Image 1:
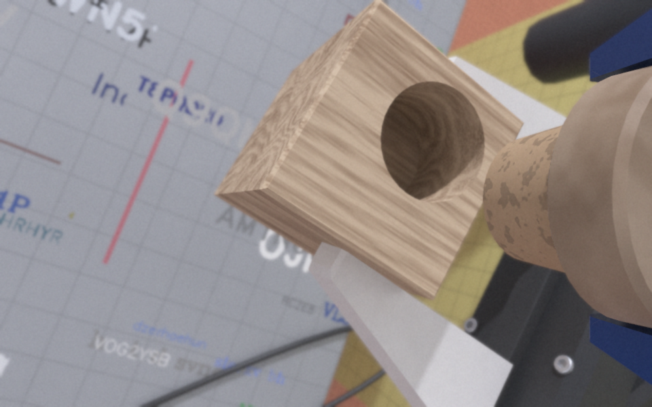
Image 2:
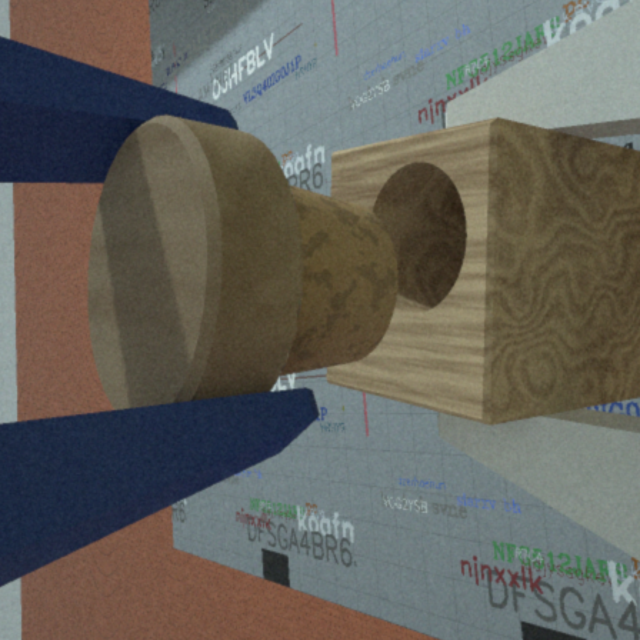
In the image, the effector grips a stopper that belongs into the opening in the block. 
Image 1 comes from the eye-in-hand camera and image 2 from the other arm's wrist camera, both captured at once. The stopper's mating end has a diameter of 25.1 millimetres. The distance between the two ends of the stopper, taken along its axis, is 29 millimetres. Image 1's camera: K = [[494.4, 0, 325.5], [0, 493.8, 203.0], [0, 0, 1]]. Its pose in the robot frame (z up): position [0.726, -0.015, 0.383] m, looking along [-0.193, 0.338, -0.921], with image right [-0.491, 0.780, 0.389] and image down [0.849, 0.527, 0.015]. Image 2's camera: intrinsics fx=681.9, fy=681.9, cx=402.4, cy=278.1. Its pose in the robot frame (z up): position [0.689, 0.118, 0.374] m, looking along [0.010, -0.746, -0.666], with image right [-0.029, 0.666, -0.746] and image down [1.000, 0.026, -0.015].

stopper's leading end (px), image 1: [531, 199]
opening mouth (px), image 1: [434, 142]
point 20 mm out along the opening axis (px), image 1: [498, 129]
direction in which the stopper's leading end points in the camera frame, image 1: [-0.41, 0.00, 0.91]
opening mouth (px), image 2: [413, 238]
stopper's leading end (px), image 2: [344, 283]
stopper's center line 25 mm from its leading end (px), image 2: [171, 274]
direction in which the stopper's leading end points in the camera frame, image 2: [0.74, 0.04, 0.67]
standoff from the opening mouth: 21.9 mm
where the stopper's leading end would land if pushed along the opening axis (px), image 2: [457, 284]
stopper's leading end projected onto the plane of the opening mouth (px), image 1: [456, 200]

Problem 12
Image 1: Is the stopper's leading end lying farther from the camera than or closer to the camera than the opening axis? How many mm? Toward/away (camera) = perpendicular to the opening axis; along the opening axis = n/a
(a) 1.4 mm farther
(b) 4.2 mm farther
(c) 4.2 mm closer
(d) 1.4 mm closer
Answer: b

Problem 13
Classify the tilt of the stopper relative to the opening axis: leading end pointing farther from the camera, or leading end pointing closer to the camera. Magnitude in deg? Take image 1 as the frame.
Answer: closer, 3 degrees

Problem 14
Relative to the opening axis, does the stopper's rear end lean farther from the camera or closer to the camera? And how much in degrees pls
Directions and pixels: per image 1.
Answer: farther, 3 degrees
